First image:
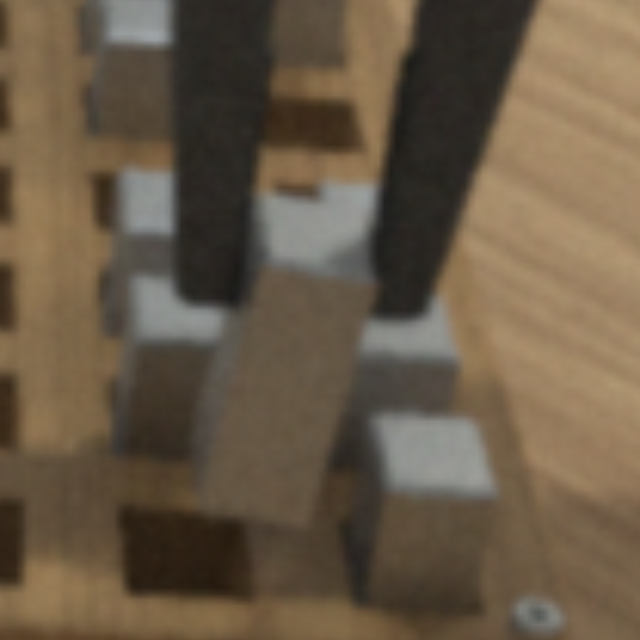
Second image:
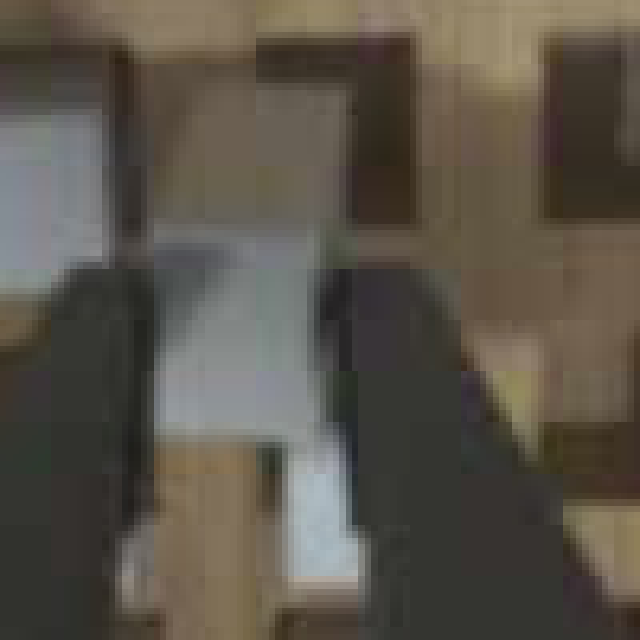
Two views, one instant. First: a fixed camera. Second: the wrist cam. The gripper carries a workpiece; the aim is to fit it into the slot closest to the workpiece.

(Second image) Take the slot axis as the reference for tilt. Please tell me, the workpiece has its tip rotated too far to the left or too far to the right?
Too far to the right.
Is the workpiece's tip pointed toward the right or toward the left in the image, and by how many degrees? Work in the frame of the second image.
Toward the right, 6°
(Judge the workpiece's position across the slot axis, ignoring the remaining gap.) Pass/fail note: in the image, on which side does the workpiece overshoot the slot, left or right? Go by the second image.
Left
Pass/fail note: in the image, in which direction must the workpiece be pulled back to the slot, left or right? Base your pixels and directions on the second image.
Right
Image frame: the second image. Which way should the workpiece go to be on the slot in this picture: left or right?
right
